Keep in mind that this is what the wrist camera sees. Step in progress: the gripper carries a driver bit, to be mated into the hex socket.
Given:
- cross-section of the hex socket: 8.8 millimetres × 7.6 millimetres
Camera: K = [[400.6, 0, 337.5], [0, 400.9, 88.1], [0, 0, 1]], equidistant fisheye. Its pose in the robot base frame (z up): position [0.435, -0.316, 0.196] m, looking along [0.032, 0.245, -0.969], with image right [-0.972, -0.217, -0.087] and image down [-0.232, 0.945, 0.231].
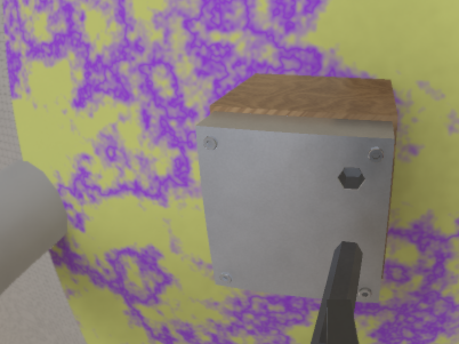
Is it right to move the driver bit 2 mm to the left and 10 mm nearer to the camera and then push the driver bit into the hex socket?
Not yet. Tilt the driver bit's tail end 2.8° to the right, pivoting on its leading end. Then make that move, and push it straight in.
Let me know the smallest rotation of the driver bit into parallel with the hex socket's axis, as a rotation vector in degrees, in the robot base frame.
[1, -3, 0]
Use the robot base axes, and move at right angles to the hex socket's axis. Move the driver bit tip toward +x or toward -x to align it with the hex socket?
+x
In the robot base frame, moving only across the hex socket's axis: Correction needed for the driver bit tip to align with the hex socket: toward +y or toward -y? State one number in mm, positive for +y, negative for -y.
-9
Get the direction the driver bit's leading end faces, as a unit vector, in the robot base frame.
[-0.05, -0.01, -1.00]
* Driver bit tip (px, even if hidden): [348, 250]
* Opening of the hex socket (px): [351, 178]
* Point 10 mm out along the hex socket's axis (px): [349, 193]
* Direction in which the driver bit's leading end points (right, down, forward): [0.14, -0.23, 0.96]
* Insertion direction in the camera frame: [0.09, -0.23, 0.97]
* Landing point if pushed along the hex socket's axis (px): [353, 205]
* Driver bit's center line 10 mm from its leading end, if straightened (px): [346, 273]
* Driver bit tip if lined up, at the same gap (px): [345, 221]
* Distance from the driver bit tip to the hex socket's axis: 10 mm
